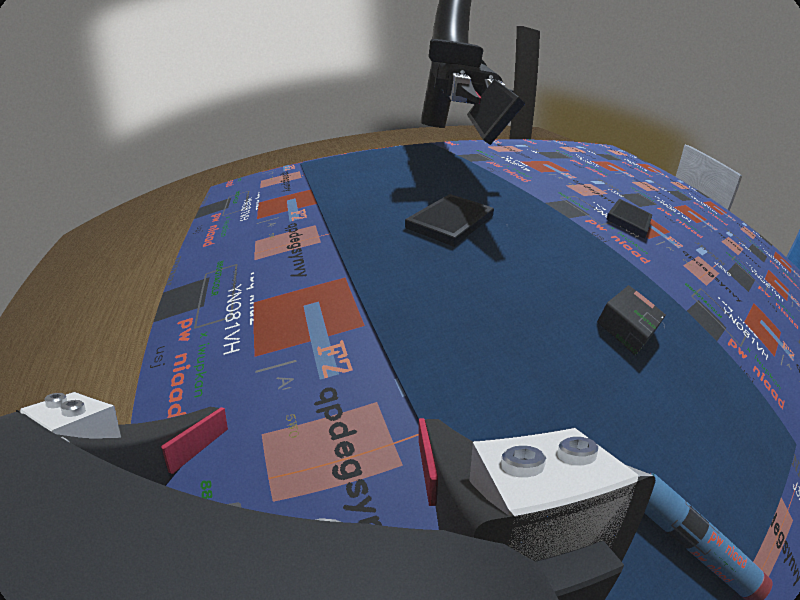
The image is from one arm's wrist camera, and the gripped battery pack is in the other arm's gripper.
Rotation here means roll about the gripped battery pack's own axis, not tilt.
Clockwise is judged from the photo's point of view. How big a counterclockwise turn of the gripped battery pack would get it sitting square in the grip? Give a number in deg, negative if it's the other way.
26
